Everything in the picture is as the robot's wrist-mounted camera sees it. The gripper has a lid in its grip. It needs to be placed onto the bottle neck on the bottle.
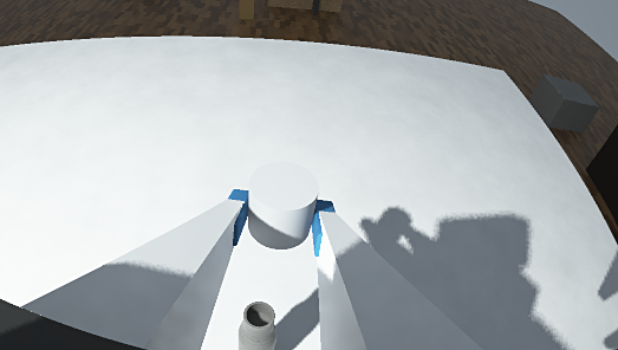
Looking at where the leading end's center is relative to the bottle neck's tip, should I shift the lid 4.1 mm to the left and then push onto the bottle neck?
Yes. It's already straight, so go ahead.
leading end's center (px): (279, 225)
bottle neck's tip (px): (259, 314)
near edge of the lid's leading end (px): (276, 250)
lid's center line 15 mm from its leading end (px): (282, 196)
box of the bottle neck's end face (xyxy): [243, 301, 275, 329]
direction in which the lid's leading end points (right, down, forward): [-0.07, 0.76, 0.64]
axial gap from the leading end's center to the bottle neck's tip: 77.6 mm
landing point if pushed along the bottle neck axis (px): (266, 316)
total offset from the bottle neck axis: 4.1 mm
